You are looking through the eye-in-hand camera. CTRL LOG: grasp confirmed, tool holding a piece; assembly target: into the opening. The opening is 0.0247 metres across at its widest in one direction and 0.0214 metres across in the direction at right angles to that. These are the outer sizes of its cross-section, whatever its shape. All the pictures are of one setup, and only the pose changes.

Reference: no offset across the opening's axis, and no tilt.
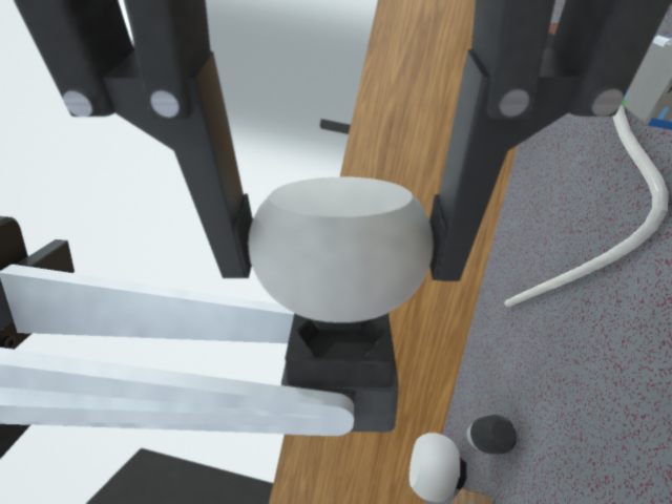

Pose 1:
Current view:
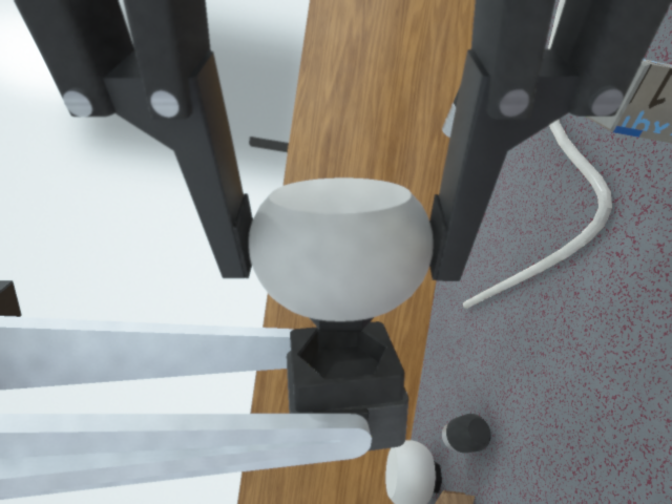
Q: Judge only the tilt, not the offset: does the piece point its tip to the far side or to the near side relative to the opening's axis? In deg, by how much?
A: 0°
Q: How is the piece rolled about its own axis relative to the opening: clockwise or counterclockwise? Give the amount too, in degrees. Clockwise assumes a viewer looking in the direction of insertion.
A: 10° clockwise
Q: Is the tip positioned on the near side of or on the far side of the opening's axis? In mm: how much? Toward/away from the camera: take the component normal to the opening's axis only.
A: 3.4 mm to the far side
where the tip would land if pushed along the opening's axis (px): x=341, y=342

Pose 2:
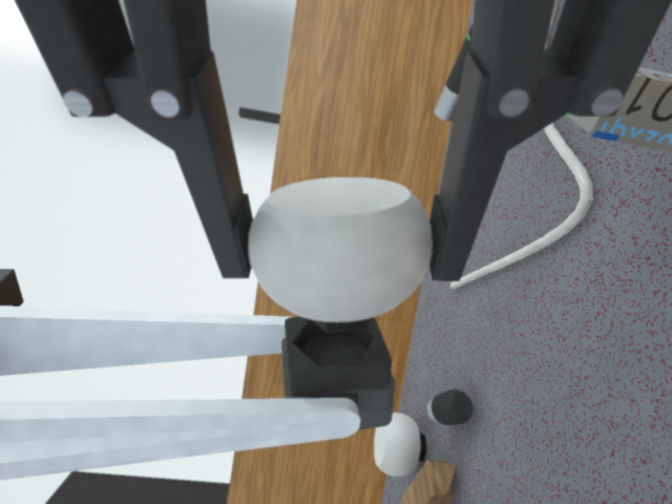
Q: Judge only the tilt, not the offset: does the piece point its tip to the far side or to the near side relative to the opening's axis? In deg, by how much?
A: 3° to the near side
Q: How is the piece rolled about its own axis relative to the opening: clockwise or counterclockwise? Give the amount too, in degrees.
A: 3° clockwise
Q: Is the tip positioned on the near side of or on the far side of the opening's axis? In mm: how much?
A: 3.4 mm to the near side
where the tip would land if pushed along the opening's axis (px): x=342, y=345

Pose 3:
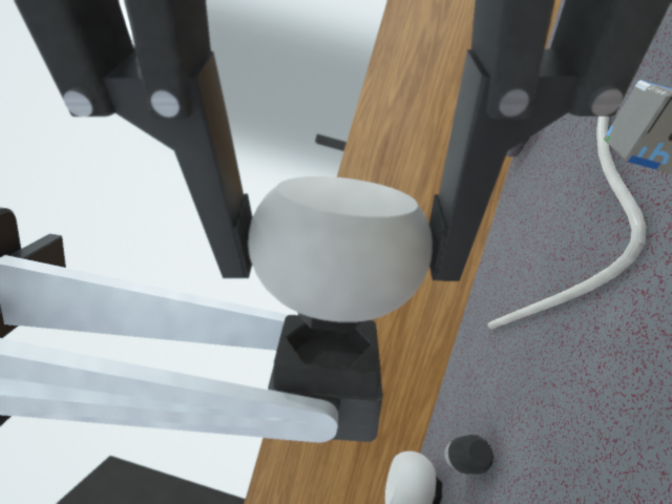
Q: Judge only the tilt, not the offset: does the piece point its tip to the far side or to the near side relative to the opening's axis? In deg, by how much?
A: 1° to the far side
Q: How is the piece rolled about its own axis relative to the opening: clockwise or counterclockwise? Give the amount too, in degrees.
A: 4° counterclockwise
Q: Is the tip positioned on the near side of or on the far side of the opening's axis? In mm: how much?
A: 2.1 mm to the near side
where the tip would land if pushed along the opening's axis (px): x=328, y=344

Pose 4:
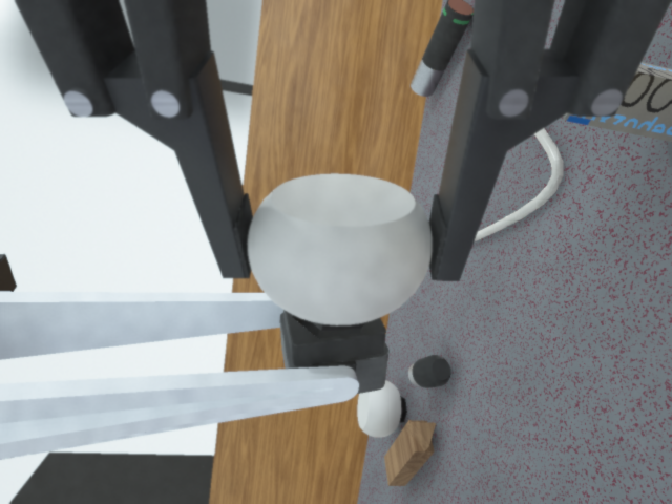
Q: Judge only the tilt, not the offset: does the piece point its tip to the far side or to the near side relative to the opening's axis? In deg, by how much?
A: 1° to the near side
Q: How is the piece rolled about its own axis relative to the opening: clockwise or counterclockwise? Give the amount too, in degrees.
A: 3° clockwise
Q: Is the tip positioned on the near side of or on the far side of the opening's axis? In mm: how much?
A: 12.1 mm to the near side
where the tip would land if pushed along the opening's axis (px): x=335, y=338

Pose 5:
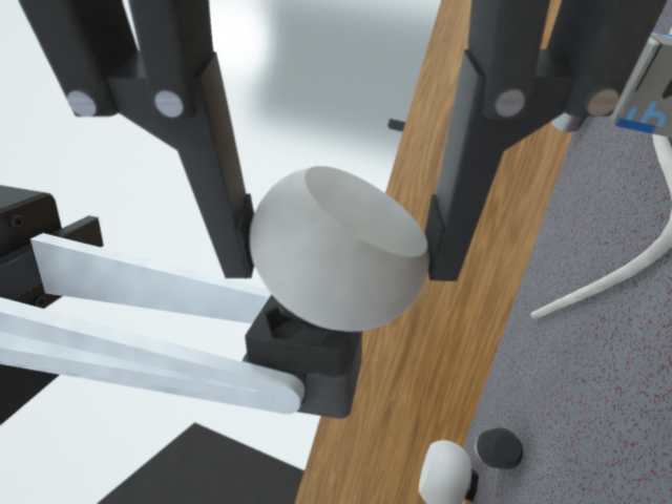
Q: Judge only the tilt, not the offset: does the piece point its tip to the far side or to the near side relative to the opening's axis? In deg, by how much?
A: 13° to the far side
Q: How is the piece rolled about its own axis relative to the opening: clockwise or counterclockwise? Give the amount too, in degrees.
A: 10° counterclockwise
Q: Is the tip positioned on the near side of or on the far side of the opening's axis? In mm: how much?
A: 3.5 mm to the near side
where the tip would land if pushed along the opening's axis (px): x=304, y=324

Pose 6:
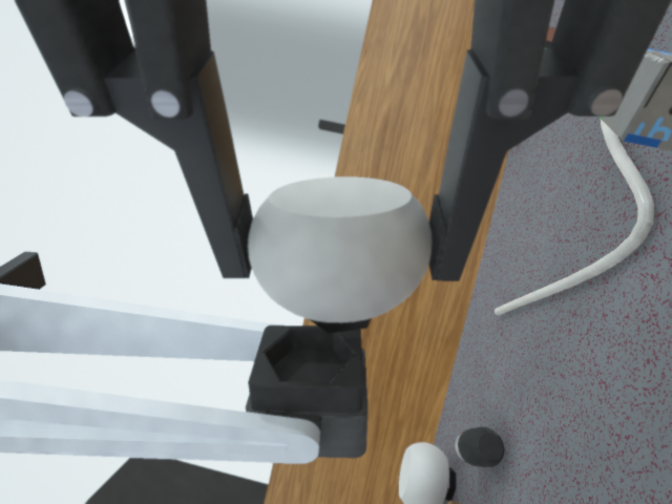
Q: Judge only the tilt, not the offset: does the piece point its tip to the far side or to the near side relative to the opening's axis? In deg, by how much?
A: 0°
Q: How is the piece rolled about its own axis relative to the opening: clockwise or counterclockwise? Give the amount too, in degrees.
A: 13° counterclockwise
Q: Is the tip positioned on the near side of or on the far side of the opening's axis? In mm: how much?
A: 6.0 mm to the far side
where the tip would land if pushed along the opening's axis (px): x=340, y=338

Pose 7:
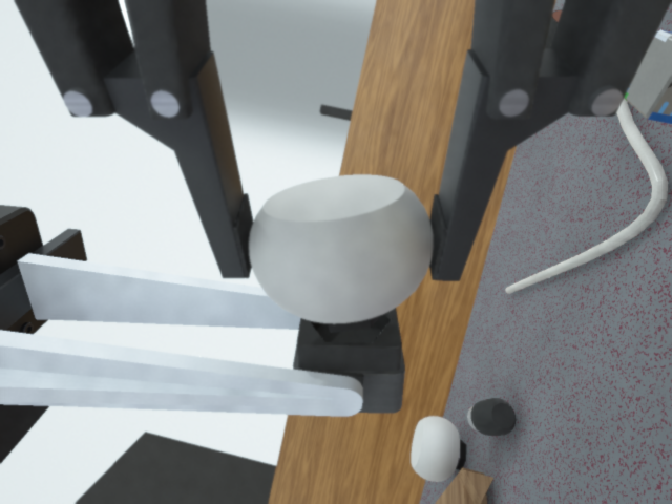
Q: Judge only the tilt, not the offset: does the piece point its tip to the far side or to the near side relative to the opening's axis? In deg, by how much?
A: 0°
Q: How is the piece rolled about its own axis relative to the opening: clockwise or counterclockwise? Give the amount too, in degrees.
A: 0°
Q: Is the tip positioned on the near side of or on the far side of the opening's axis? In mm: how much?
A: 5.2 mm to the near side
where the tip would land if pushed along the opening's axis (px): x=350, y=329
